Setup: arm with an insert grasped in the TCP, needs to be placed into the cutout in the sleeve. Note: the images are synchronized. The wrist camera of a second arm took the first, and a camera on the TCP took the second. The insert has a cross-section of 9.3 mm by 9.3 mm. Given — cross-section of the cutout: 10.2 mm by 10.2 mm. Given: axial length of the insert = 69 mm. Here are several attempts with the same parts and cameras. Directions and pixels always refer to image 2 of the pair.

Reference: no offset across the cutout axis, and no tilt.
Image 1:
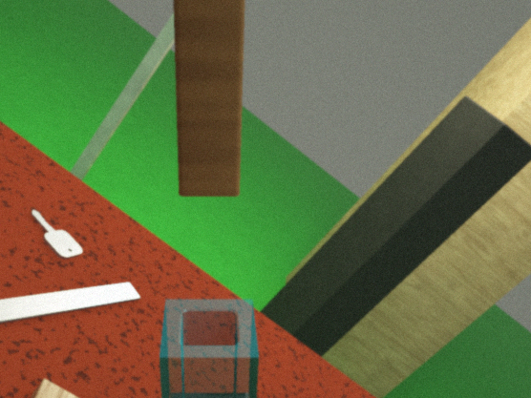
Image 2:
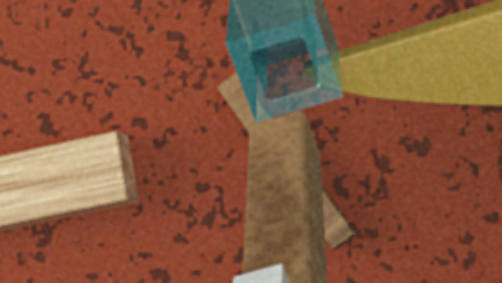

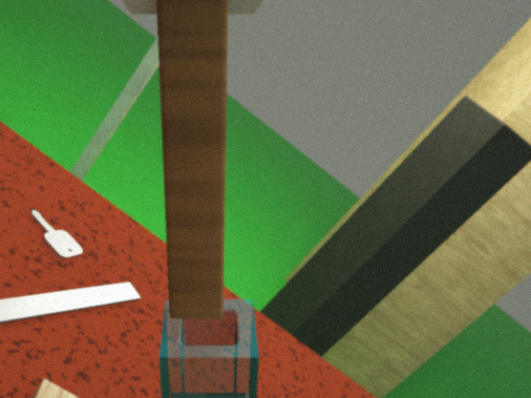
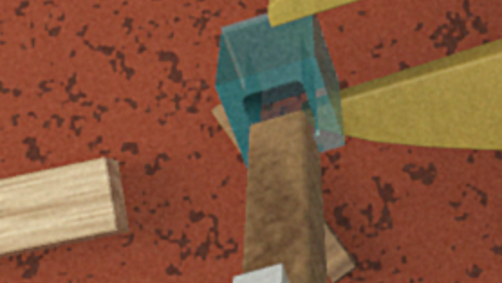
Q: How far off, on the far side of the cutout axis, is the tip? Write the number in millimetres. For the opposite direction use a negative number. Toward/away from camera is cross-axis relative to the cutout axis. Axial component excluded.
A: 2.1
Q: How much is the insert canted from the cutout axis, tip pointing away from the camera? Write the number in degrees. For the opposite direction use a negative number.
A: 0
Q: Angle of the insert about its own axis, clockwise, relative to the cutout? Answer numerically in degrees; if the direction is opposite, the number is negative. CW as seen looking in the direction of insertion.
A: 0
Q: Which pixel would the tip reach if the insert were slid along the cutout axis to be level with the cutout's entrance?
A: (285, 127)
